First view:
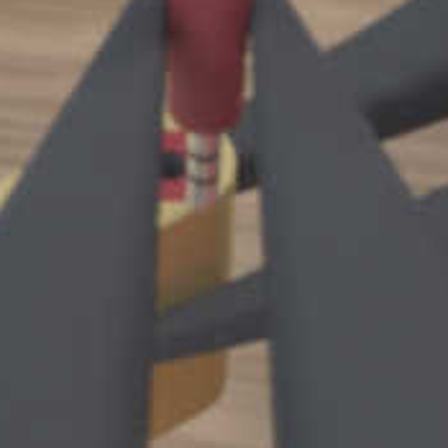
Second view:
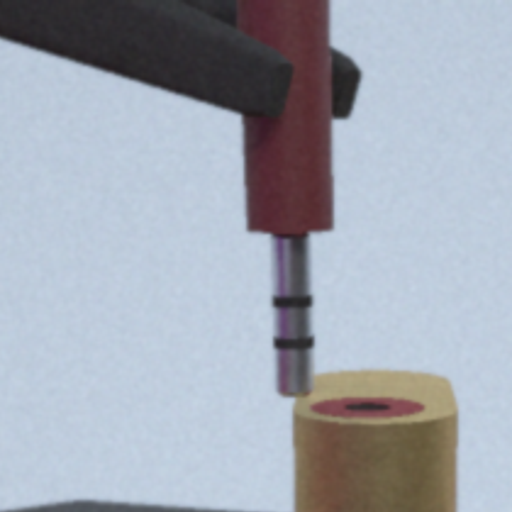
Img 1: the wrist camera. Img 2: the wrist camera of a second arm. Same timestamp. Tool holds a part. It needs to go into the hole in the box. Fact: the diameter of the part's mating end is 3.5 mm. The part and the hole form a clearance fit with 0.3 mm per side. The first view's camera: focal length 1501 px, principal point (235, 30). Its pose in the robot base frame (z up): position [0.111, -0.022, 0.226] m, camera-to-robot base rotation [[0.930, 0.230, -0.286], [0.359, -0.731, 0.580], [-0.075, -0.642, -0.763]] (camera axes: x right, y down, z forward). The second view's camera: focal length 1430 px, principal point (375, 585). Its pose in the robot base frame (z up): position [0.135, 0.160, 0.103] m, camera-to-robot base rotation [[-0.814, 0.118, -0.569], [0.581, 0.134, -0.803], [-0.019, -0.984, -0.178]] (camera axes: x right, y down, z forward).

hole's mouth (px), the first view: (169, 165)
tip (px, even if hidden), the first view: (202, 198)
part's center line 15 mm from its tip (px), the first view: (206, 100)
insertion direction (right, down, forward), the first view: [-0.02, 0.71, 0.71]
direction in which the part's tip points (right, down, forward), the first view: [-0.04, 0.71, 0.71]
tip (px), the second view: (295, 395)
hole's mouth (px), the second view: (367, 407)
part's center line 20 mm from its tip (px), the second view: (288, 155)
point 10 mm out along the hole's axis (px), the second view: (367, 291)
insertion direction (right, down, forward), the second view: [0.00, 0.95, 0.30]
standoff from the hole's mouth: 1.1 mm
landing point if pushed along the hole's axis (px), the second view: (295, 407)
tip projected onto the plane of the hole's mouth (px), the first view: (202, 204)
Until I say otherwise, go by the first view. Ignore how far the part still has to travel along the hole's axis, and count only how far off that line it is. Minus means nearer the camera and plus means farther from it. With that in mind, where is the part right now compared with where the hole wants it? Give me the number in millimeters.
-5.3 mm
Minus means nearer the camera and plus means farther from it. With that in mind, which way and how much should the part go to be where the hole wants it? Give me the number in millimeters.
+5.3 mm
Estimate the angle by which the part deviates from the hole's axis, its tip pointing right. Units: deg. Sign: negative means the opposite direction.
-1.1
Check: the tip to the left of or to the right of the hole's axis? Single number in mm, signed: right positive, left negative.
3.4
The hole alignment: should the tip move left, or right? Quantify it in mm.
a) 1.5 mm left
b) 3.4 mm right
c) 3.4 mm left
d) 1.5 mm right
c
